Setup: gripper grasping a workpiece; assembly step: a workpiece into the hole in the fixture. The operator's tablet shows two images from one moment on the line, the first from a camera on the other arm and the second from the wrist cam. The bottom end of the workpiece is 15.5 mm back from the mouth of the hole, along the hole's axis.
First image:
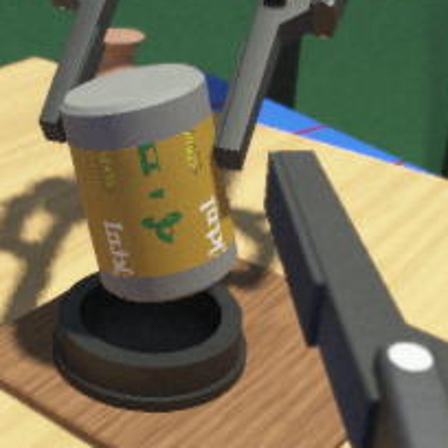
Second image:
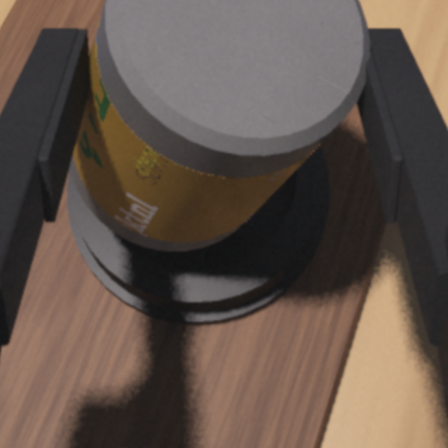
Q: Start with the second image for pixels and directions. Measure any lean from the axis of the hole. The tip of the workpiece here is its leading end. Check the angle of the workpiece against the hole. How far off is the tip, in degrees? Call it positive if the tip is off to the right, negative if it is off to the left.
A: -14°
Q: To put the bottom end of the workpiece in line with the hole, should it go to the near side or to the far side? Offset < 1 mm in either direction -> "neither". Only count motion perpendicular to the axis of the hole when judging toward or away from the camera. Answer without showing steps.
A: neither
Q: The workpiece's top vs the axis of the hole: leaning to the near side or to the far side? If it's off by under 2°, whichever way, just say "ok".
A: near side
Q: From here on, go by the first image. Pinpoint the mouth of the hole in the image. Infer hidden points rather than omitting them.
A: [150, 310]
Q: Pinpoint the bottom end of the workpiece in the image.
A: [170, 270]
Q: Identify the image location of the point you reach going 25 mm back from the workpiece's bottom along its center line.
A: [154, 197]
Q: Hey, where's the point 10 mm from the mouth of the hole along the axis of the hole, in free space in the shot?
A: [151, 283]
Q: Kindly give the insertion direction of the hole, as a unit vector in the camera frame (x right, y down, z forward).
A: [-0.02, 0.92, 0.39]
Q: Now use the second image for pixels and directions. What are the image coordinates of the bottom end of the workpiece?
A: [169, 152]
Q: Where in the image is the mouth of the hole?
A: [197, 170]
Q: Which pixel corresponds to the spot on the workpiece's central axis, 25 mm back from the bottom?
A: [194, 107]
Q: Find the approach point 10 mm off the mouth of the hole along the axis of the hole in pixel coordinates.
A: [196, 155]
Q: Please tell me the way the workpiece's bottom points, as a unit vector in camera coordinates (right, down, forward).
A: [-0.25, 0.46, 0.85]
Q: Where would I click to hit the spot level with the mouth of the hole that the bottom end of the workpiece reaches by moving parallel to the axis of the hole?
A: [173, 176]
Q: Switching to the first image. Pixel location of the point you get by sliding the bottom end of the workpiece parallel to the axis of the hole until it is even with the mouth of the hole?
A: [168, 311]
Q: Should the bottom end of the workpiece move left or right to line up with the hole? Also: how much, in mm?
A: 6 mm left
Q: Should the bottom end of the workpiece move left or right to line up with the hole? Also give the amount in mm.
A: 6 mm left
